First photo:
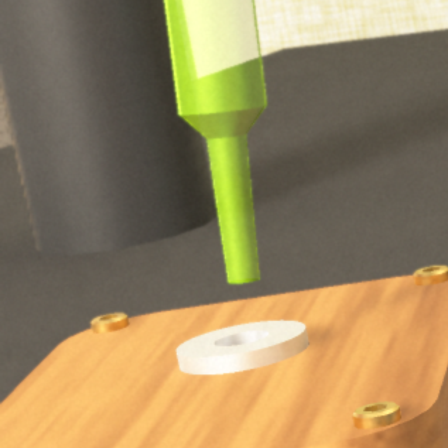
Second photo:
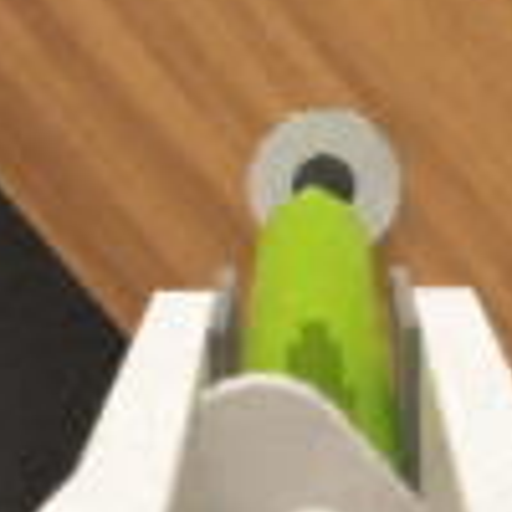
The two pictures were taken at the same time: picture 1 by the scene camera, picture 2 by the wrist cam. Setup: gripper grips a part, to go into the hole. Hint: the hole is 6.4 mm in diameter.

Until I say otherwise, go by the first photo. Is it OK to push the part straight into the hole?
No. Swing the part's back end 4° left and 4° to the near side, pivoting on its tip. Move the part 0.002 m left. Then slide it straight in.
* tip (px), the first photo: (244, 280)
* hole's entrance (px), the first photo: (241, 338)
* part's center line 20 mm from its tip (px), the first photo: (222, 105)
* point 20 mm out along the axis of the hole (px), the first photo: (206, 168)
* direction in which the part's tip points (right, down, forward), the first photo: [0.10, 0.97, 0.22]
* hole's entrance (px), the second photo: (323, 186)
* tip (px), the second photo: (312, 205)
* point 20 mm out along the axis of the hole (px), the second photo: (324, 205)
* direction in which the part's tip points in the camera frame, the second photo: [0.02, -0.29, 0.96]
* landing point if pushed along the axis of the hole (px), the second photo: (313, 198)
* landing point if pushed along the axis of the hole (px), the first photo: (255, 335)
